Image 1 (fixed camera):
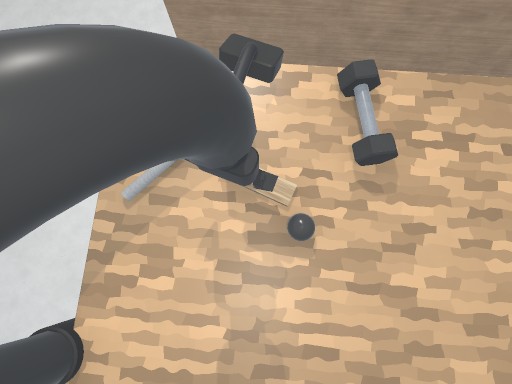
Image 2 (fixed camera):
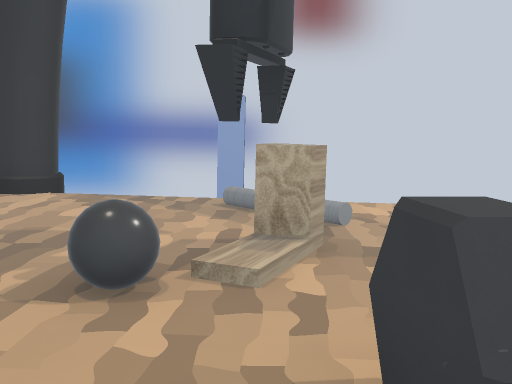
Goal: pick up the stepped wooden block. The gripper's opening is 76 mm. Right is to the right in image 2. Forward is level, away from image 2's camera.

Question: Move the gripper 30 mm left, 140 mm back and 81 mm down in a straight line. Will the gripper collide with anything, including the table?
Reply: Yes
